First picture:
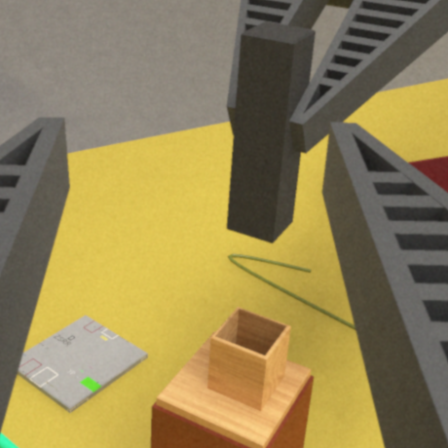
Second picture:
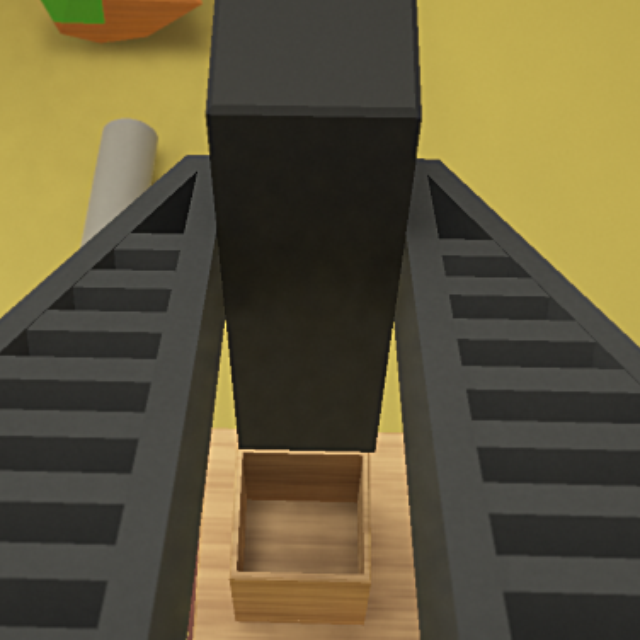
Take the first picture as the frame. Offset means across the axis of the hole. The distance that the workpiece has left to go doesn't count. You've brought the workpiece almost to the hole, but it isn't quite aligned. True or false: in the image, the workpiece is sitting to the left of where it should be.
True
